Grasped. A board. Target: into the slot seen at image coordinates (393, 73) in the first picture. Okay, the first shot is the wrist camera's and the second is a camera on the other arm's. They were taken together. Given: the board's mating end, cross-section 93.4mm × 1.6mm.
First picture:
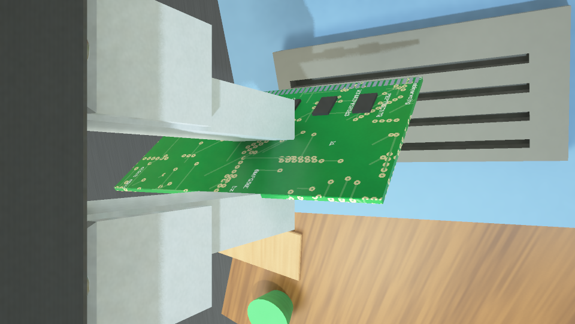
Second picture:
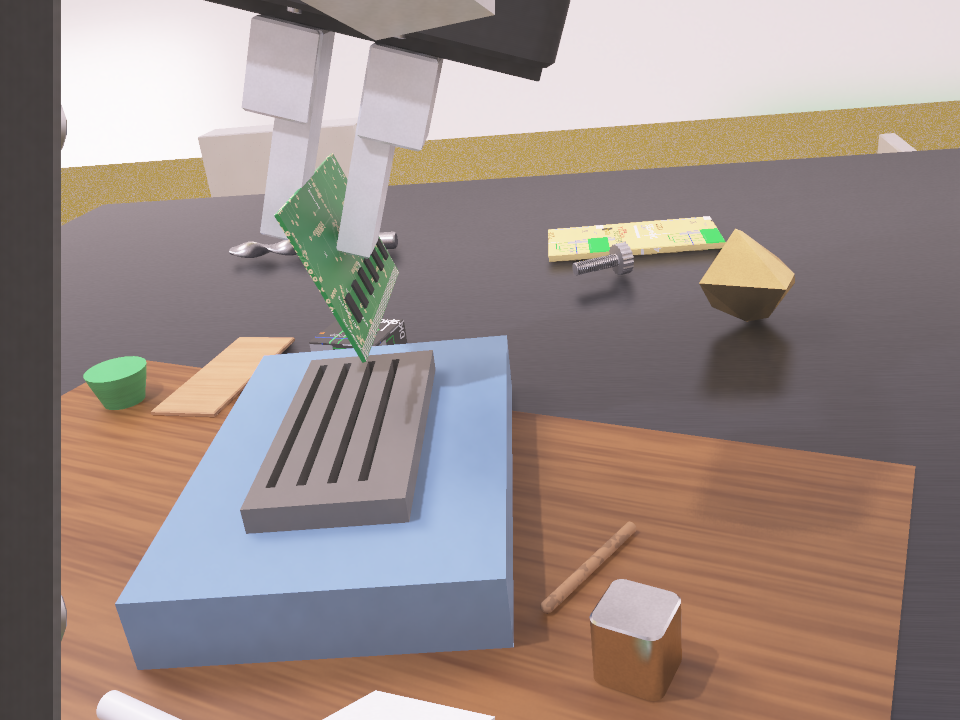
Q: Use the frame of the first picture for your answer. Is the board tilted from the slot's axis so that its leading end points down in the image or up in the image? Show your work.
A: Leading end at x=296, y=90
50 mm back along its center line: x=236, y=176
If it were straight, that would be at x=219, y=122
The difference has a component of 56.6 px down in the image
At about 3.43 px/mm, that's 56.6 / 3.43 = 16.5 mm
Its back end leans asin(16.5 / 50) = 19° that way, so its leading end points up in the image
=> Up

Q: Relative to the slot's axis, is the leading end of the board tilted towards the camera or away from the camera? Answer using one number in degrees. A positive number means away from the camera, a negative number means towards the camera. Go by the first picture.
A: -7

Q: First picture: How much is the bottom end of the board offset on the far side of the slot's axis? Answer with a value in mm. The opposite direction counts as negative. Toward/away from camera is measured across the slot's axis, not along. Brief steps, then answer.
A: The first picture: leading end at x=296, y=90, slot at x=393, y=73
The second picture: leading end at x=383, y=312, slot at x=381, y=412
Let g be the gap along the axis, d the offset away from the first picture's camera, and s the offset downward in the first picture
s ≈ -10.4 mm
In the first picture it looks 33.5 mm out along the axis: 0.28 g + 0.95 d + 0.1 s = 33.5
In the second picture it looks 38.5 mm out along the axis: 0.89 g + 0.45 d - 0.05 s = 38.5
Solving: g = 28.5 mm, d = 27.9 mm
=> 27.9

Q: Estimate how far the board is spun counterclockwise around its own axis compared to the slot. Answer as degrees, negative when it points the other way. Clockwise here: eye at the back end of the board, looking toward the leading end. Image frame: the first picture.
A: -1
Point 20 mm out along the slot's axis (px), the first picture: x=379, y=81
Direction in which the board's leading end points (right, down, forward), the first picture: [0.38, -0.63, 0.68]
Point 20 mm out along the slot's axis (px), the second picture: x=373, y=364
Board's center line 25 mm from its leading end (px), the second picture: x=351, y=257
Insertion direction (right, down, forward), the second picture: [0.10, 0.90, 0.41]
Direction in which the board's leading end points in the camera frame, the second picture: [0.44, 0.82, 0.36]
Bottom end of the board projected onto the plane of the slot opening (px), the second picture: x=393, y=377
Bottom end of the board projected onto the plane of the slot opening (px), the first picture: x=325, y=78

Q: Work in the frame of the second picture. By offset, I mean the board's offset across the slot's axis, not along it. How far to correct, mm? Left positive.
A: 6.9 mm
